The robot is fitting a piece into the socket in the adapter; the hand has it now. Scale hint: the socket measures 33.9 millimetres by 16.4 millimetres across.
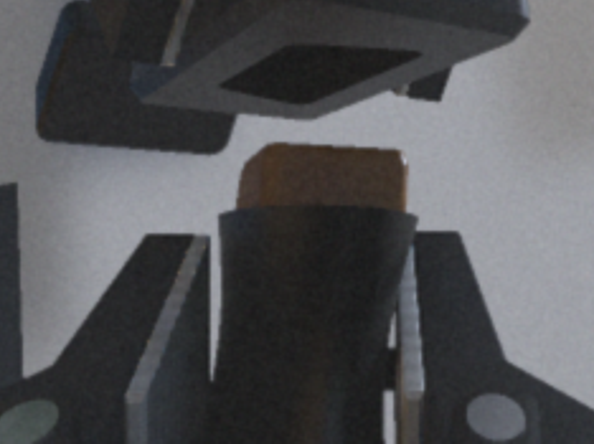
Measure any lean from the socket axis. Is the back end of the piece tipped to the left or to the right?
left
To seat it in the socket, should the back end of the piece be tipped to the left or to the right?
right
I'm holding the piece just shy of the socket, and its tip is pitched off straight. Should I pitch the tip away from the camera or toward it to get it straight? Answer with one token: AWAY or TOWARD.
AWAY
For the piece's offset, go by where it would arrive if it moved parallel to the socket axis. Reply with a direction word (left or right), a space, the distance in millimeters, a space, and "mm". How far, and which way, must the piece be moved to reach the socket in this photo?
left 1.5 mm
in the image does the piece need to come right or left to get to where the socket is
left
